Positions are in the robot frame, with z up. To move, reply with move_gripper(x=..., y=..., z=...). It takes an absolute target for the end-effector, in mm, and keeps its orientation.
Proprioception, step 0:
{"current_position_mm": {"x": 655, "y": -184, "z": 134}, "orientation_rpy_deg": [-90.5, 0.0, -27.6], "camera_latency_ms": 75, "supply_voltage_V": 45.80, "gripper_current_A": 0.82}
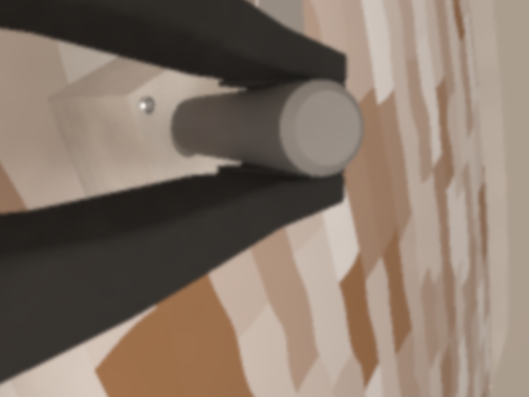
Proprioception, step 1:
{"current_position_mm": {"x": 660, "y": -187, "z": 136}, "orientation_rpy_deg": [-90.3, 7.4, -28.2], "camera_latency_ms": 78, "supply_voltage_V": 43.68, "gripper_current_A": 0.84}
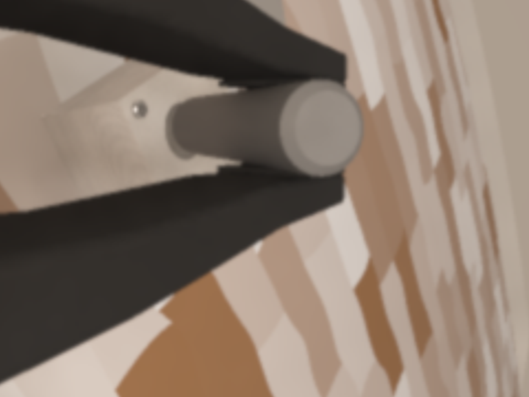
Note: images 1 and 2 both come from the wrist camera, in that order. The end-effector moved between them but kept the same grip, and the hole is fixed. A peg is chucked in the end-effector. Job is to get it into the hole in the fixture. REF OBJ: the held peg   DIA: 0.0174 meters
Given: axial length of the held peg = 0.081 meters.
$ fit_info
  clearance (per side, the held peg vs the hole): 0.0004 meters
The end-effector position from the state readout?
{"x": 660, "y": -187, "z": 136}
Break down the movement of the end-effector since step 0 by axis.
{"x": 5, "y": -3, "z": 2}
